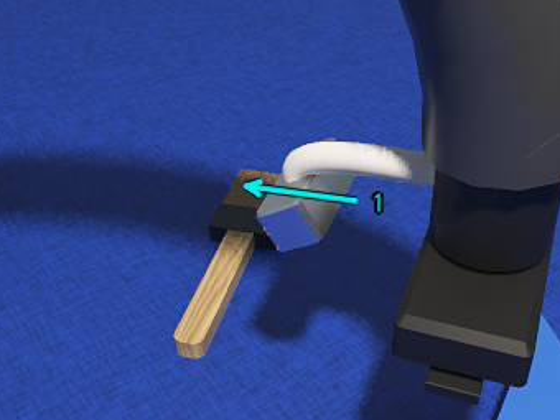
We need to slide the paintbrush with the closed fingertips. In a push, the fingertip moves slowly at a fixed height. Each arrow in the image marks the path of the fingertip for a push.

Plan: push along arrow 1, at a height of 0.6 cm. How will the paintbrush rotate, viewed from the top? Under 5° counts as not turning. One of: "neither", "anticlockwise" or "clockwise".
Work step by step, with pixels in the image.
The push goes from (355, 200) to (246, 186).
In the image, it goes mostly left.
The center of mass is at (241, 237).
The push's line passes above the center of mass.
Pushing left, above the center of mass, turns it counterclockwise.
Answer: anticlockwise
